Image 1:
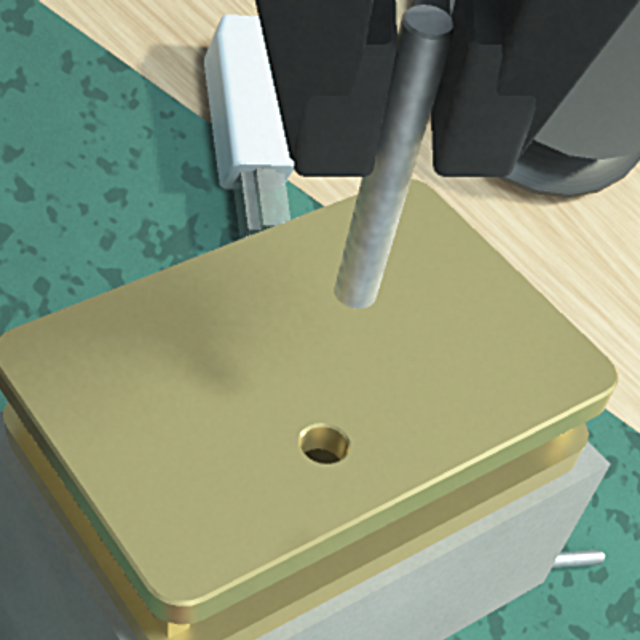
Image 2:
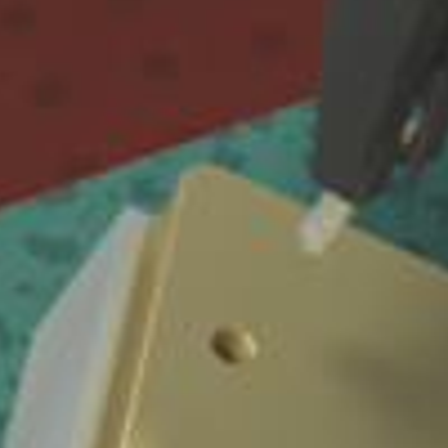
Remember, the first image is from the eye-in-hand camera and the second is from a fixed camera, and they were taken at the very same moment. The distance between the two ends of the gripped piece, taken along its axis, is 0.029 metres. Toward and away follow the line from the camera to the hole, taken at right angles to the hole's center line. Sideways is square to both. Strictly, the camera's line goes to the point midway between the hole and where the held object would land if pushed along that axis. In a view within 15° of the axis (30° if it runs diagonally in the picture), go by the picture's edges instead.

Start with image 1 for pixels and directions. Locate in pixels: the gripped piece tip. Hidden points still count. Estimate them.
(354, 294)
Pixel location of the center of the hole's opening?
(324, 443)
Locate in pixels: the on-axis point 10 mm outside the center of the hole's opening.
(335, 386)
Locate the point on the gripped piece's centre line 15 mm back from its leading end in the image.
(388, 170)
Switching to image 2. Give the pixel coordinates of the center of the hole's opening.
(232, 344)
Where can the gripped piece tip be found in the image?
(313, 240)
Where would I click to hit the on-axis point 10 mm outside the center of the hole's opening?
(265, 302)
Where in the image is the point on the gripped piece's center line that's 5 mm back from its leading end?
(329, 218)
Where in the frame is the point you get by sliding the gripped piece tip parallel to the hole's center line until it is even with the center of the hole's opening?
(231, 344)
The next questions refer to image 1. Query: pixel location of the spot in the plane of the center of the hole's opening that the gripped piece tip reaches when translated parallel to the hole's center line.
(325, 444)
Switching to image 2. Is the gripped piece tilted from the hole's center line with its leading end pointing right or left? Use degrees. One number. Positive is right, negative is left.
+2
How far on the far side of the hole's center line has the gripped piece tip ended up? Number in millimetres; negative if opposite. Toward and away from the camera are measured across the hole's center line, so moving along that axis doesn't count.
-0.1
